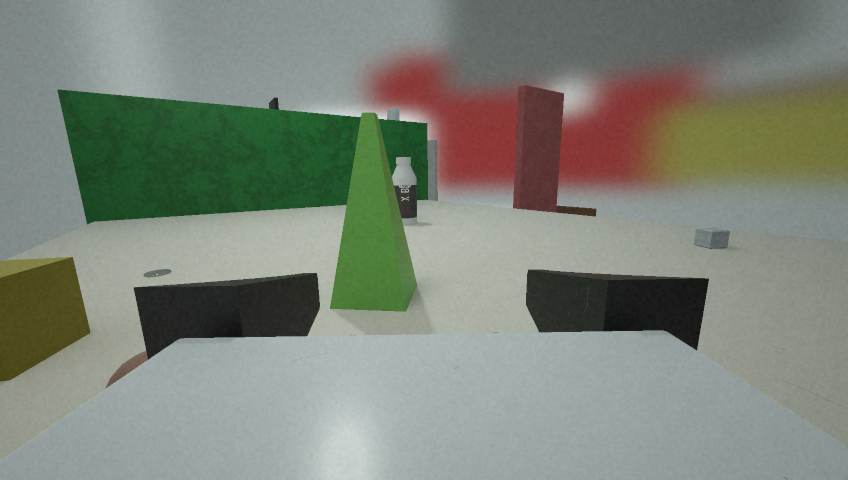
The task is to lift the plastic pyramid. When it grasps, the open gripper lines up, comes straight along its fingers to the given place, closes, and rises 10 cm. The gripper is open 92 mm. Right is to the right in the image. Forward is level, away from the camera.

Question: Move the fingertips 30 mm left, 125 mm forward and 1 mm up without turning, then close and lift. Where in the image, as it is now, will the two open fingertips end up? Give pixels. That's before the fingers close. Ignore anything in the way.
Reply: (330, 235) and (442, 233)

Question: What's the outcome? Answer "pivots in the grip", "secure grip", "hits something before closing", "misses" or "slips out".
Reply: secure grip
